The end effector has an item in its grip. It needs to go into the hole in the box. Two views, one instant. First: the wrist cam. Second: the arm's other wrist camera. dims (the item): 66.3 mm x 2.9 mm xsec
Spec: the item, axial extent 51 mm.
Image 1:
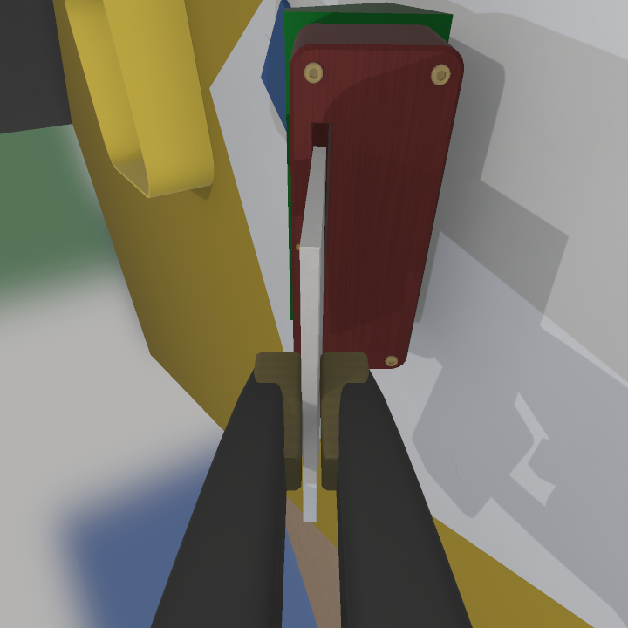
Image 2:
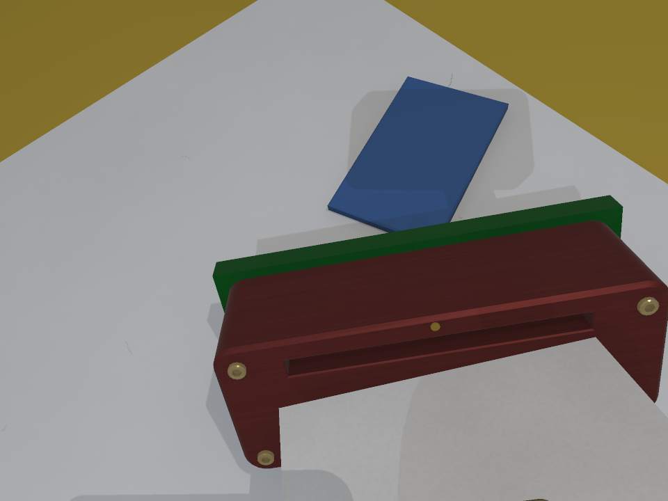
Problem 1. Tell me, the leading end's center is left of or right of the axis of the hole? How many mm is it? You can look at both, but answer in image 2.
left, 1.7 mm

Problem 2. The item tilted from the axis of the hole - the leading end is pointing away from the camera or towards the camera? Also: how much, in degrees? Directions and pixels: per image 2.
away, 1.2 degrees

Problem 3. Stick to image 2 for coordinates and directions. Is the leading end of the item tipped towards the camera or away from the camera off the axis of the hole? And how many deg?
away, 1.2 degrees

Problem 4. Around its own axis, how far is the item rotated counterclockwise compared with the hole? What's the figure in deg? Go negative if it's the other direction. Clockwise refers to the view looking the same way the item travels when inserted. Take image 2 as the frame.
0.7

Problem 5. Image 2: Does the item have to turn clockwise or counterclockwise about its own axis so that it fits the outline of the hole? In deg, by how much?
clockwise, 0.7 degrees

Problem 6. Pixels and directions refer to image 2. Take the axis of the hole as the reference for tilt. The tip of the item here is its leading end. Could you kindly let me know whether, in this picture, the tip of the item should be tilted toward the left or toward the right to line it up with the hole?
The tip should be tilted toward the right.

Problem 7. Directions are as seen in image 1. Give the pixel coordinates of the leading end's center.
x=318, y=272

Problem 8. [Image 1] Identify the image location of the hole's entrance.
x=318, y=247

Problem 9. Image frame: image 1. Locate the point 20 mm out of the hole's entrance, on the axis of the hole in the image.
x=318, y=289

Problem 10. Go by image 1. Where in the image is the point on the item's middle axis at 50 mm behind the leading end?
x=310, y=410

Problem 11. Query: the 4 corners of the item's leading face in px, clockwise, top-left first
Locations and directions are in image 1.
x=313, y=146, x=326, y=146, x=321, y=366, x=312, y=365

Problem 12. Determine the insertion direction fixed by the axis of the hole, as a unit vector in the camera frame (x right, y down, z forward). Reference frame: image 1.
[0.01, -0.63, 0.78]

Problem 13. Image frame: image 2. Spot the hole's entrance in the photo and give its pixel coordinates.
x=437, y=345

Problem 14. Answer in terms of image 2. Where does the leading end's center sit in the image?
x=437, y=377

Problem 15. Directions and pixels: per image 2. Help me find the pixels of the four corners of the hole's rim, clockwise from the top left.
x=284, y=361, x=594, y=312, x=593, y=329, x=288, y=377

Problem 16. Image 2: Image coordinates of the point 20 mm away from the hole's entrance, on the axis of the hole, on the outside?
x=456, y=411

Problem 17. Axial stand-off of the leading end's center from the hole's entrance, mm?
10.0 mm

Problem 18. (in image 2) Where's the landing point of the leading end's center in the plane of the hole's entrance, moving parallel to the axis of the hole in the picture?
x=429, y=346

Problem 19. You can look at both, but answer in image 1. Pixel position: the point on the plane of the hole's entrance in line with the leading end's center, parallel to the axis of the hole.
x=318, y=252

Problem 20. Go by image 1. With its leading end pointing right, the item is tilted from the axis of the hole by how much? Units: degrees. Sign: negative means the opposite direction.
1.7

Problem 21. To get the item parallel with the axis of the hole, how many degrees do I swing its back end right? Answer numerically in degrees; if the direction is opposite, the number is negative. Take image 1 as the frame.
1.7

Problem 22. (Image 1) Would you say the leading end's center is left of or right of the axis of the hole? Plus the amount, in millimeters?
left, 0.1 mm
